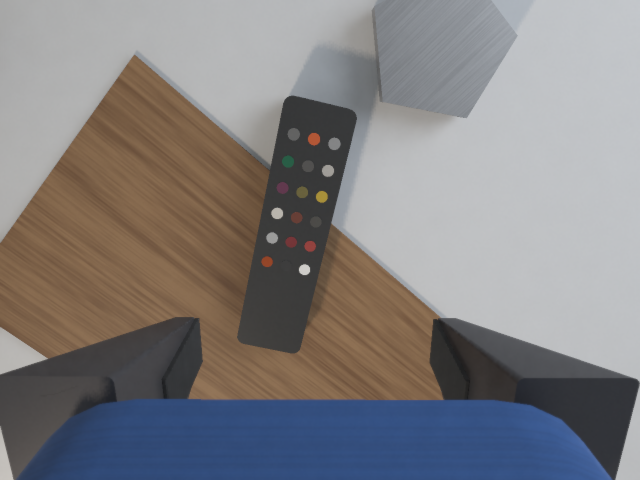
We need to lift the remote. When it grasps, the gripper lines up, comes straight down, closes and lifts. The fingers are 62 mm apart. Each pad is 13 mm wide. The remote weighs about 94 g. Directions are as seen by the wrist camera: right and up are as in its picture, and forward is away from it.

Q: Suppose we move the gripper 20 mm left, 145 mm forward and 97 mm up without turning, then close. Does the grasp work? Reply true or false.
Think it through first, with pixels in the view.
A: Open fingertips: (231, 121) and (336, 122)
Their height above the table: 8 mm
Way in: a finger hits the remote at (338, 134).
Answer: false

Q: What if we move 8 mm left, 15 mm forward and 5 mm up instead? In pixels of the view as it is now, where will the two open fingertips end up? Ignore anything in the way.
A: (186, 313) and (391, 314)

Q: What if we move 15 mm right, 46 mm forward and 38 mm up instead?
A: (274, 211) and (441, 212)

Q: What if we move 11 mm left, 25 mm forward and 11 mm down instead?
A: (188, 357) and (379, 357)

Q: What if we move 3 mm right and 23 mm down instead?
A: (212, 424) and (441, 424)

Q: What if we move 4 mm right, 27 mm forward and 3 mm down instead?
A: (235, 331) and (424, 332)

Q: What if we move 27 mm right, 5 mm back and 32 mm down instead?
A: (301, 465) and (539, 466)

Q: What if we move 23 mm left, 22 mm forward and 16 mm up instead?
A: (146, 275) and (341, 276)
